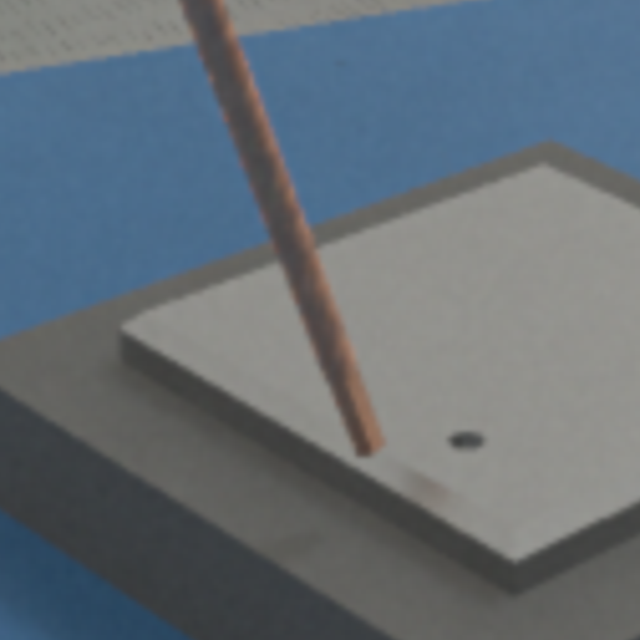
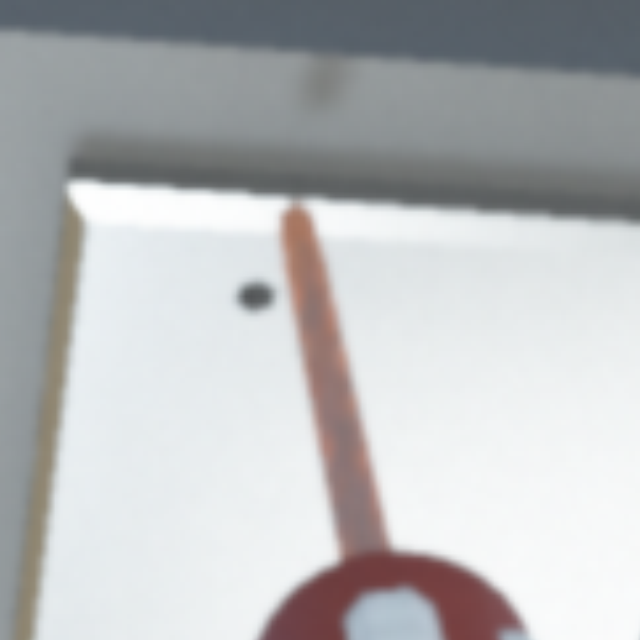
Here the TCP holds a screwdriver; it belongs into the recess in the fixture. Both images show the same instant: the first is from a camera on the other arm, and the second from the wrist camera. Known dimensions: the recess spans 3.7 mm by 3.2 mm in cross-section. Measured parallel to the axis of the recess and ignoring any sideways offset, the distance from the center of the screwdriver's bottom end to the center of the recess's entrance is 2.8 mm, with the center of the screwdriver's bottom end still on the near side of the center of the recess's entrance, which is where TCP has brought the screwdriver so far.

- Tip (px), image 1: (369, 445)
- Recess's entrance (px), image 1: (467, 440)
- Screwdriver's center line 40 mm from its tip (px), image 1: (244, 114)
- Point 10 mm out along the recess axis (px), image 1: (466, 346)
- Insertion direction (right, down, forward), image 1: [-0.05, 0.88, 0.48]
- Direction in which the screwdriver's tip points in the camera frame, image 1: [0.14, 0.69, 0.71]
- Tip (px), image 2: (295, 220)
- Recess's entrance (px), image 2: (256, 296)
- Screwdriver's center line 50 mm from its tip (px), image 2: (344, 450)
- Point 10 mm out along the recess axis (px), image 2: (263, 375)
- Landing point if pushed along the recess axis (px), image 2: (293, 199)
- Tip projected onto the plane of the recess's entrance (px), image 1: (369, 472)
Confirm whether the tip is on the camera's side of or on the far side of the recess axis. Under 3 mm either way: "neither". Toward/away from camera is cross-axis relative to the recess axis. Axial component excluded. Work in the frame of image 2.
Camera's side
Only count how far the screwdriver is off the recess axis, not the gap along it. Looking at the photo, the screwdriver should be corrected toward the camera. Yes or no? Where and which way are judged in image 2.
No
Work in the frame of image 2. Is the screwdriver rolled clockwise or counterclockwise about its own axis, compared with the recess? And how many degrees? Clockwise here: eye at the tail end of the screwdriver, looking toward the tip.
Hard to tell from this view: somewhere between 2° clockwise and 39° counterclockwise. A closer look or another angle would help.
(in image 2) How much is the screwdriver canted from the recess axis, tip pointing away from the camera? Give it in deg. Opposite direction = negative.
21
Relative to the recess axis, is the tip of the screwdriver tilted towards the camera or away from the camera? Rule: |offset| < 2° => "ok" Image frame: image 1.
Away
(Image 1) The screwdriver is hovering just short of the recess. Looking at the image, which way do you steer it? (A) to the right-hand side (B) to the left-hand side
A
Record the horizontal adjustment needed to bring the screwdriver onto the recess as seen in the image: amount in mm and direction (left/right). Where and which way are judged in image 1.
9 mm right
